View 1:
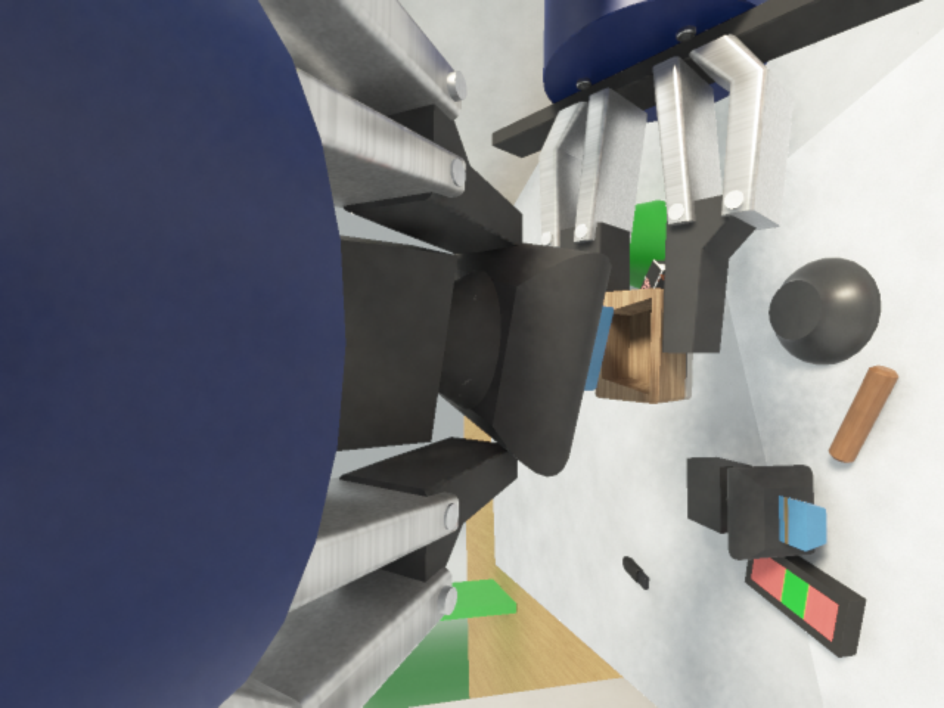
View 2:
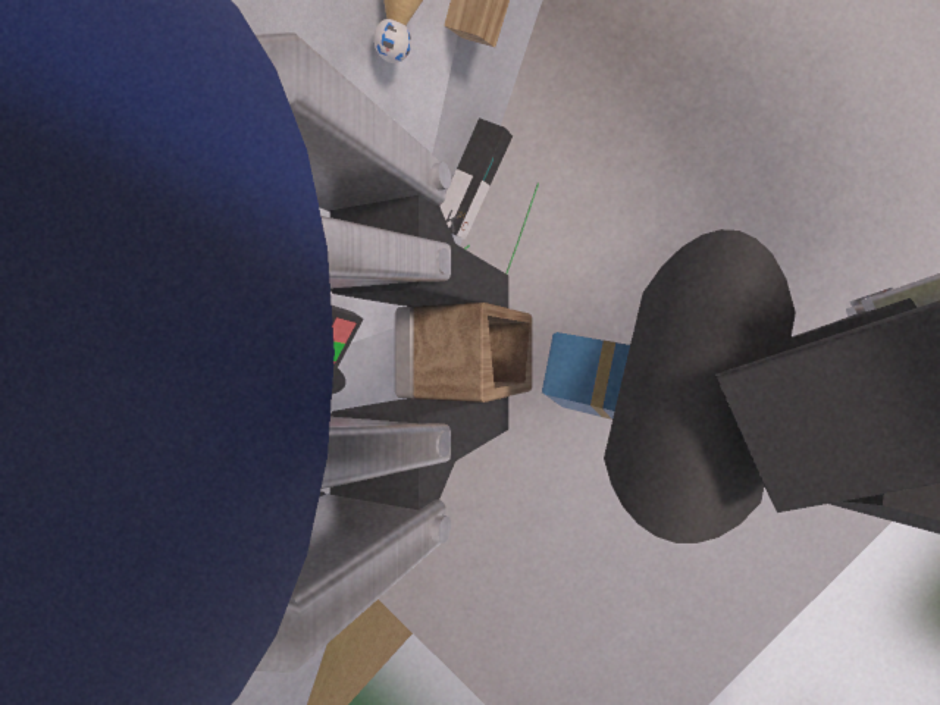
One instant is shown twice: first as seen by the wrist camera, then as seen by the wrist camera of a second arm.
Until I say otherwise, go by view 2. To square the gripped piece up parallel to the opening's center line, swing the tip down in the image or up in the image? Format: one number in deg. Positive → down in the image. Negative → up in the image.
+11

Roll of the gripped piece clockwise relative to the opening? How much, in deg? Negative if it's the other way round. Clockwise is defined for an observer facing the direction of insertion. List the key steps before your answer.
Across its tip, its midline runs from (550, 399) to (564, 347)
Matched to the opening, that would run from (552, 399) to (562, 347)
So it's rolled about 15° clockwise
Answer: +15

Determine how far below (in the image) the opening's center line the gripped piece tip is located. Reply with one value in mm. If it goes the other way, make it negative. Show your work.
Tip at (557, 373), opening at (511, 352)
Gap along the axis ≈ 12.0 mm
Pushed straight in, it lands at (510, 372)
Its miss has a component of 19.9 px down in the image
Scale that way ≈ 3.97 px/mm
Offset = 19.9 / 3.97 = 5.0 mm
Answer: +5.0
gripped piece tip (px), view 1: (589, 343)
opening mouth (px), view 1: (625, 345)
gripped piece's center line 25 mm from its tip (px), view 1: (523, 342)
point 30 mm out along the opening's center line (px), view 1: (566, 344)
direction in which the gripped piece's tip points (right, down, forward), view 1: [0.86, 0.01, 0.51]
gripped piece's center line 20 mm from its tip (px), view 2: (644, 392)
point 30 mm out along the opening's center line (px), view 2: (636, 352)
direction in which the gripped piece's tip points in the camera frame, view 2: [-0.88, -0.19, 0.43]
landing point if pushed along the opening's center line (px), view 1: (611, 344)

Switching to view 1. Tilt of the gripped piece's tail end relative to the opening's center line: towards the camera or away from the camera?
away
